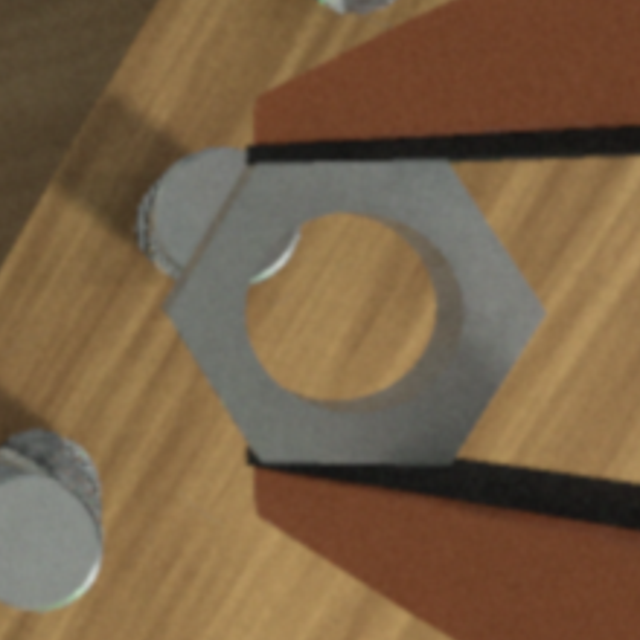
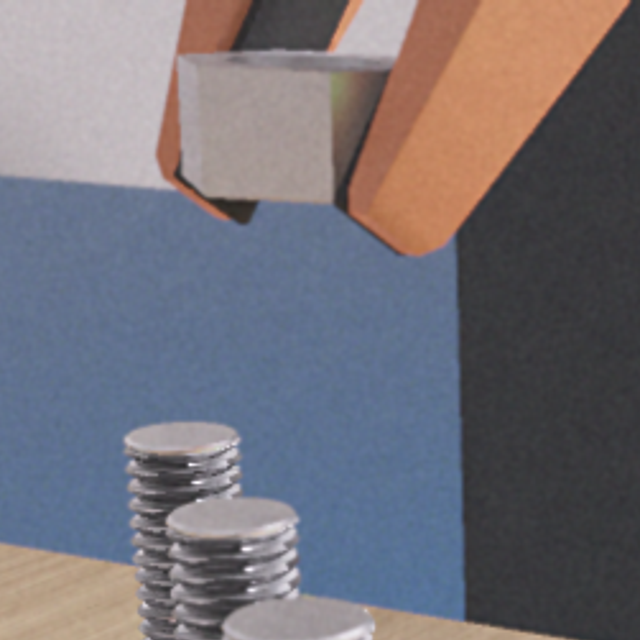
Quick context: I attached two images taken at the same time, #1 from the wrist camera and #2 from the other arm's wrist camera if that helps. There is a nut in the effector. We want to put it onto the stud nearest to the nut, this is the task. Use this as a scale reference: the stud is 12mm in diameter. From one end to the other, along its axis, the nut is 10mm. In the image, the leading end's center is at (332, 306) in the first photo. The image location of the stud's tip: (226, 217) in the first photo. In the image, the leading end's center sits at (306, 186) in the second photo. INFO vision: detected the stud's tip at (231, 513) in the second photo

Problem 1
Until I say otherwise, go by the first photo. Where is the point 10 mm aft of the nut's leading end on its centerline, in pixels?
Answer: (352, 312)

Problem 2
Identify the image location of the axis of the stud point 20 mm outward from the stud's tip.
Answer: (244, 211)

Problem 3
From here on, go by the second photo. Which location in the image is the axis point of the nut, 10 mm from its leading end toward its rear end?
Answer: (302, 63)

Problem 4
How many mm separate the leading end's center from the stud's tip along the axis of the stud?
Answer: 29.1 mm

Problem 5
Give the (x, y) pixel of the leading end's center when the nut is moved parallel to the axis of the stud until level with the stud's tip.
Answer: (322, 516)

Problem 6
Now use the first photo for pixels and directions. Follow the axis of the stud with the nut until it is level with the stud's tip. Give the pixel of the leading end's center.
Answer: (291, 298)

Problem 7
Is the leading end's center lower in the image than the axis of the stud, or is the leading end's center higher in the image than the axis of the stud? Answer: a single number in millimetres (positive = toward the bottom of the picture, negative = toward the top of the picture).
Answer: 6.7

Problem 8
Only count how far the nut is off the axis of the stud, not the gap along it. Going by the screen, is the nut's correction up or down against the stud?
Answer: The correction is up on the screen.

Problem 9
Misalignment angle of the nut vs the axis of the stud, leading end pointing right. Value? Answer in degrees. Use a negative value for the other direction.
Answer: -1

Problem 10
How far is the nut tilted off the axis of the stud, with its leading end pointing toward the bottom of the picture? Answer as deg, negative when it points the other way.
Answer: -1

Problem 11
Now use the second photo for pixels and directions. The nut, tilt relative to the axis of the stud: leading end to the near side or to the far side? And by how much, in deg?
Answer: 0 deg

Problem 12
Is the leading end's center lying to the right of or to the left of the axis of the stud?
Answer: Right

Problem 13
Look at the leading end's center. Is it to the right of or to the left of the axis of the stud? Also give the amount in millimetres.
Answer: 8.0 mm right
